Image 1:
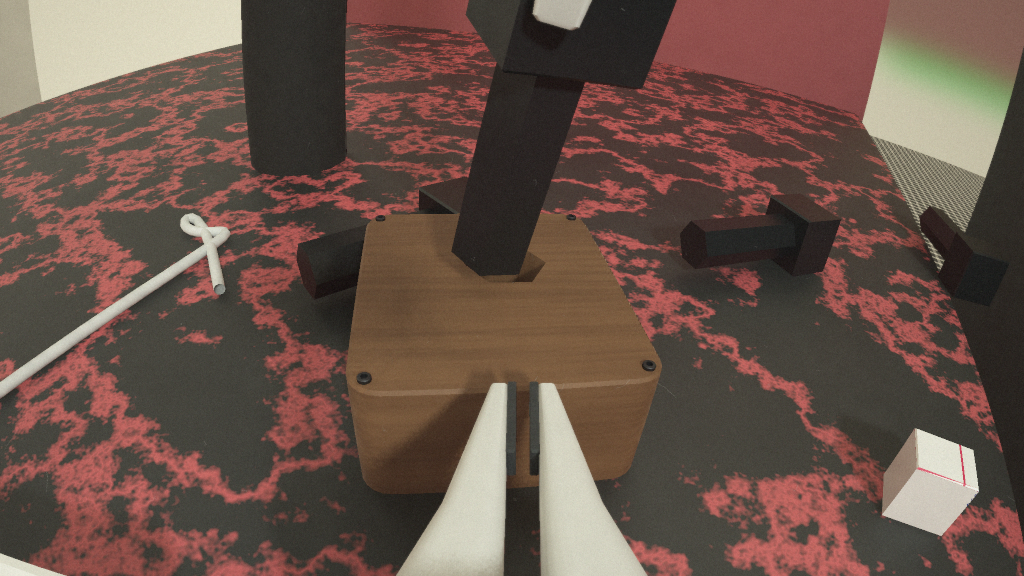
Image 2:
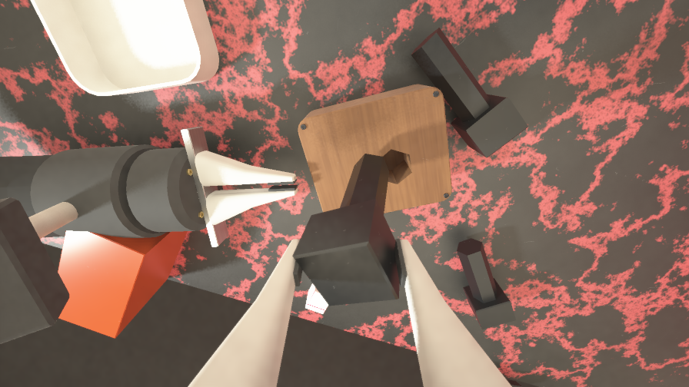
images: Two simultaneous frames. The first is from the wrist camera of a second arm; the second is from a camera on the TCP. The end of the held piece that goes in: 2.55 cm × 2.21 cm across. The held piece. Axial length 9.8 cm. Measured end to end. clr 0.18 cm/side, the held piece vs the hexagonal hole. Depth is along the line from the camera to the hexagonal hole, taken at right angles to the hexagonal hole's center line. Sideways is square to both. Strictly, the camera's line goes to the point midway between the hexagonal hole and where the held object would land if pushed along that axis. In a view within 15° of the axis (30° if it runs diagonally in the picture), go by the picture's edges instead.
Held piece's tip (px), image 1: (490, 250)
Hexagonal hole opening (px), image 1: (505, 263)
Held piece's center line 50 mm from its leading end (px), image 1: (530, 111)
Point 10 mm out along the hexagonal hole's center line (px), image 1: (507, 238)
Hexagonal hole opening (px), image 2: (394, 167)
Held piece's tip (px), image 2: (371, 168)
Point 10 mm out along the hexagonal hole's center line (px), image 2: (396, 171)
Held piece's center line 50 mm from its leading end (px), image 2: (361, 211)
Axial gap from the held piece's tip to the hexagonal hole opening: 14.8 mm
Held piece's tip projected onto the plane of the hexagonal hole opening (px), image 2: (370, 162)
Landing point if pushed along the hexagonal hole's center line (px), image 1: (487, 290)

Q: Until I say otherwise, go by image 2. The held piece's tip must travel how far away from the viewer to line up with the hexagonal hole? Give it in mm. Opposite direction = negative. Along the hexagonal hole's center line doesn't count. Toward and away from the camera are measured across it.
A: 10.5

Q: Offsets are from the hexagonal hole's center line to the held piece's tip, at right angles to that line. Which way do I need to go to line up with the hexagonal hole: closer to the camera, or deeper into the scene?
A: Deeper into the scene.

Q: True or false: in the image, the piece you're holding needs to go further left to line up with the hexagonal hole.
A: False

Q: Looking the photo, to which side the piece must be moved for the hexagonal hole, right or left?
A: Right

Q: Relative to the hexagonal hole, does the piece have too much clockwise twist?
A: No.

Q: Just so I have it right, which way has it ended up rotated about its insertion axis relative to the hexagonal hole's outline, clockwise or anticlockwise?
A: Anticlockwise

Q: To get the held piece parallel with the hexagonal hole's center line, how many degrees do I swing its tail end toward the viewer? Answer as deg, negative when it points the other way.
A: 6

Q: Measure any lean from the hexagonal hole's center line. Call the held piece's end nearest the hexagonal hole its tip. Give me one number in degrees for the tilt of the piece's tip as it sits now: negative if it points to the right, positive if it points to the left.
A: -13°
